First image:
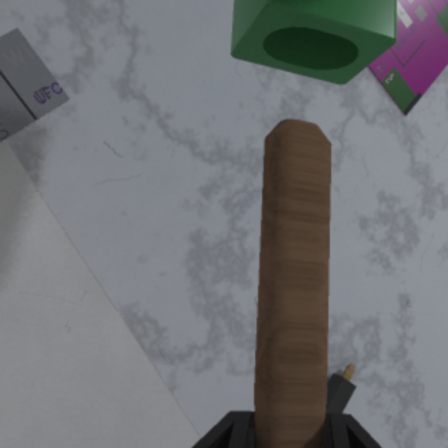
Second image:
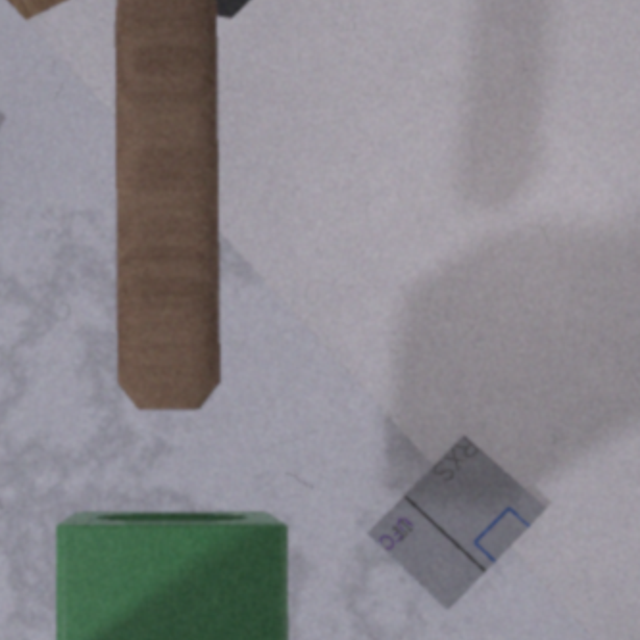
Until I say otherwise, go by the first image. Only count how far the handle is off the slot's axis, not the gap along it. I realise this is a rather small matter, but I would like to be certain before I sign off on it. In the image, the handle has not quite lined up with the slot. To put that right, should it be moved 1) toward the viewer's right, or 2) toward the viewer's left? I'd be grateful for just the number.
1
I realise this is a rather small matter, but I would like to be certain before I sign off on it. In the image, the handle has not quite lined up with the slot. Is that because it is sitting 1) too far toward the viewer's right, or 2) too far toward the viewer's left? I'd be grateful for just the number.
2
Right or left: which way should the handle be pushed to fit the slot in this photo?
It should be pushed to the right.
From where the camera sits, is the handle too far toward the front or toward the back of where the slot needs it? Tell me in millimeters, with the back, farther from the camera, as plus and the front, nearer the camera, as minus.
+5.4 mm
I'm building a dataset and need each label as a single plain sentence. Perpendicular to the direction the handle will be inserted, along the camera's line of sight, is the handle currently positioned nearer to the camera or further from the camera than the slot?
It is positioned further from the camera.
